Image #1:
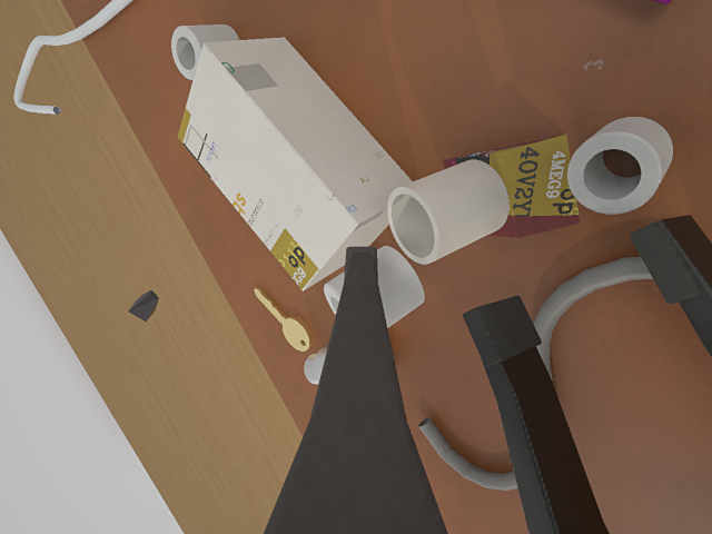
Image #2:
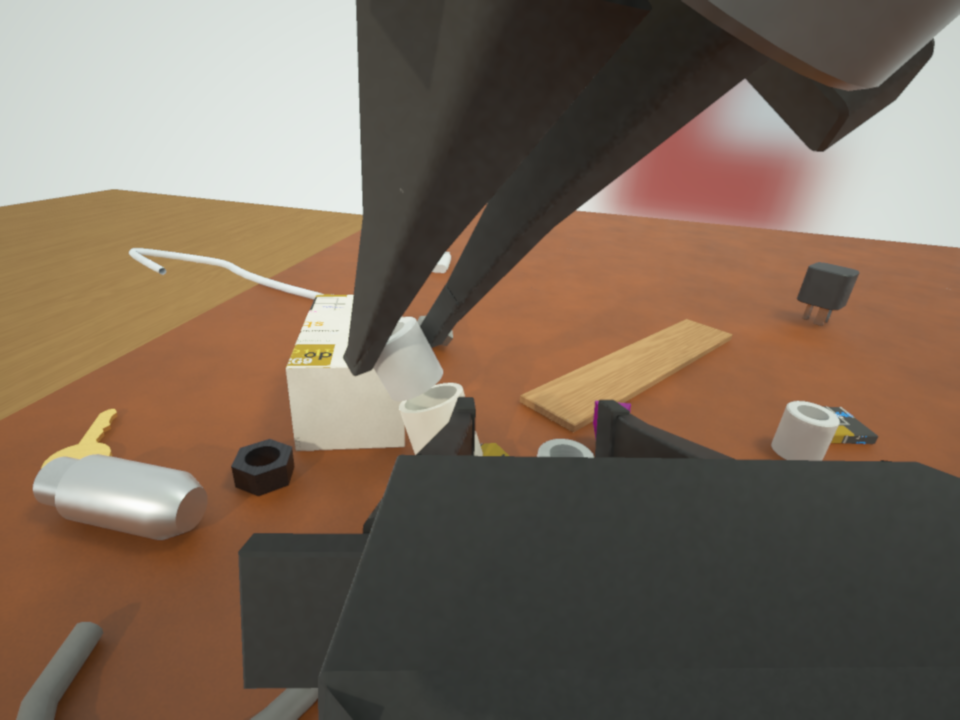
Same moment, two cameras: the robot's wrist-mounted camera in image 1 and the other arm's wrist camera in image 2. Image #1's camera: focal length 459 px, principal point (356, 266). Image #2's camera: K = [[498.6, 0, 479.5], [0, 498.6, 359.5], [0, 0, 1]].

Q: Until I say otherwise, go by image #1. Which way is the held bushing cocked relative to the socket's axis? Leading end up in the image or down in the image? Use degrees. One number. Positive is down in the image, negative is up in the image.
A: -8
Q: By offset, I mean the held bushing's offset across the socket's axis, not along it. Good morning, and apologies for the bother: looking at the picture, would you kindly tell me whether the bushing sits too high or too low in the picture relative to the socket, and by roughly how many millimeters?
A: Too low, by 12.3 mm
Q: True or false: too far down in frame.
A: True
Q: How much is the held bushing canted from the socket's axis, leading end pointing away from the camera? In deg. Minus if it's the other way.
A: -8
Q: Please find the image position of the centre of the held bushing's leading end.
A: (401, 275)
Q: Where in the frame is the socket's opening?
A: (411, 226)
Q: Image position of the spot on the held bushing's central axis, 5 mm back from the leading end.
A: (388, 284)
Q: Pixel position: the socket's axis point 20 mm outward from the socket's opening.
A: (358, 249)
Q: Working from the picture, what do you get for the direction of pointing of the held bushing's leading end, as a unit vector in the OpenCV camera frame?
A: [0.80, -0.52, 0.28]
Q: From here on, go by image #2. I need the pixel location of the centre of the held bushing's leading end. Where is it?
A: (416, 383)
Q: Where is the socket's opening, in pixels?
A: (430, 397)
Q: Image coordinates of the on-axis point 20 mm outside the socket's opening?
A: (414, 349)
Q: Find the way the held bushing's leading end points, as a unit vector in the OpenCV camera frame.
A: [0.40, 0.82, 0.40]
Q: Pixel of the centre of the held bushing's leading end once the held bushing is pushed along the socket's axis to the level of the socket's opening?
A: (426, 410)
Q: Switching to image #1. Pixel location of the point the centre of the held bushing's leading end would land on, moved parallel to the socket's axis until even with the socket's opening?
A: (429, 261)
